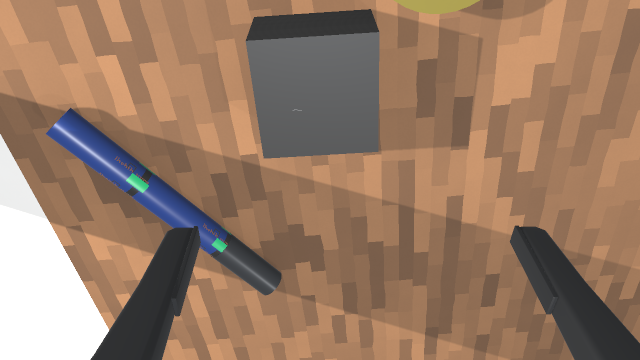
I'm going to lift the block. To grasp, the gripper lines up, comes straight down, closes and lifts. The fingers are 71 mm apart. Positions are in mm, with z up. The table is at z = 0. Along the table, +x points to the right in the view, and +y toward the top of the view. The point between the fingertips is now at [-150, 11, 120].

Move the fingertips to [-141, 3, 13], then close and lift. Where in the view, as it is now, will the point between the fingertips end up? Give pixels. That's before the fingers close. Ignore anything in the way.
[358, 80]

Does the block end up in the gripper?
No
